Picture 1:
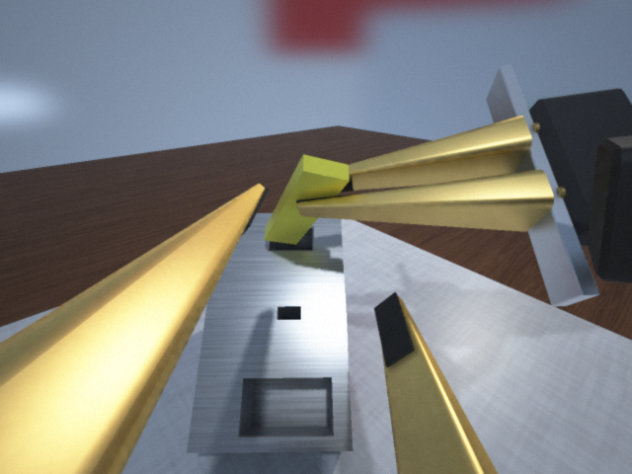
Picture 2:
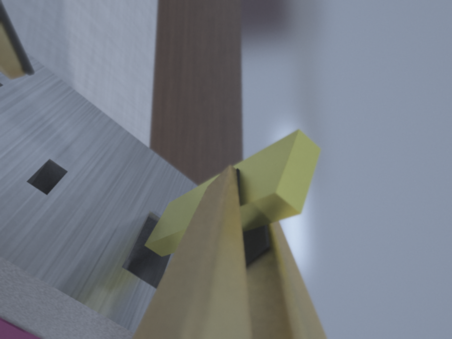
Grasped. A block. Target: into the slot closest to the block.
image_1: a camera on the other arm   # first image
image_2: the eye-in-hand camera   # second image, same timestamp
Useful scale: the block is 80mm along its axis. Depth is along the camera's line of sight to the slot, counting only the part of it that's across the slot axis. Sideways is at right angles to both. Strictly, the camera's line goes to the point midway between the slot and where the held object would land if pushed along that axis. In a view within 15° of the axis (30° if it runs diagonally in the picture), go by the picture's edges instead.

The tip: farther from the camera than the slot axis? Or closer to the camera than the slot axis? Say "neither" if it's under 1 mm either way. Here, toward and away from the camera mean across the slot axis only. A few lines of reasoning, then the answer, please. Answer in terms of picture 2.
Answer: Picture 2: tip at [165, 228], slot at [154, 248]
Picture 1: tip at [280, 236], slot at [291, 238]
Let g be the gap along the axis, d the offset away from picture 2's camera, and s the offset downward in picture 2
s ≈ -3.8 mm
In picture 2 it looks 8.3 mm out along the axis: 0.67 g + 0.74 d + 0.01 s = 8.3
In picture 1 it looks -6.6 mm across the axis (right is positive): -0.84 d + 0.55 s = -6.6
Solving: g = 6.5 mm, d = 5.4 mm
So: Farther
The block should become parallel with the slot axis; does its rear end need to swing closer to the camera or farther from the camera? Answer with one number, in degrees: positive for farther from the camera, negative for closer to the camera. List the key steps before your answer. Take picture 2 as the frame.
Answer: If it were straight, the block would be seen about 45° from end-on
It's seen about 27° from end-on
Its rear end leans 45 - 27 = 18° closer to the camera, so its tip points farther from the camera
So: 18
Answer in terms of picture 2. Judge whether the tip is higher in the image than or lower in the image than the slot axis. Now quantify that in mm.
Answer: Higher, 3.8 mm
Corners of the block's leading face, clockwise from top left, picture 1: [264, 228], [296, 232], [296, 244], [264, 240]
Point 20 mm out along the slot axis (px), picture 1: [288, 225]
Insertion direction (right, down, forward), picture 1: [0.00, 0.42, 0.91]
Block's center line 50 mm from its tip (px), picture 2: [231, 199]
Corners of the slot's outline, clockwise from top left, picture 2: [150, 213], [179, 233], [159, 288], [124, 266]
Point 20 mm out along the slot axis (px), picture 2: [182, 226]
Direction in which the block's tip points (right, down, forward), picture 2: [-0.55, 0.32, 0.77]
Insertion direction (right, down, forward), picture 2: [-0.66, 0.54, 0.52]
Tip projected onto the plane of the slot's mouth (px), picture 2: [156, 235]
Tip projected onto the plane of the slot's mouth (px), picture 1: [281, 240]
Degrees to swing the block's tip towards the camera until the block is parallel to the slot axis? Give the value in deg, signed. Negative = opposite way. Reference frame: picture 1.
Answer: 5
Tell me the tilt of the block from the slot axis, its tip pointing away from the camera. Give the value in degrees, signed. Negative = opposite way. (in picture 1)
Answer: 5
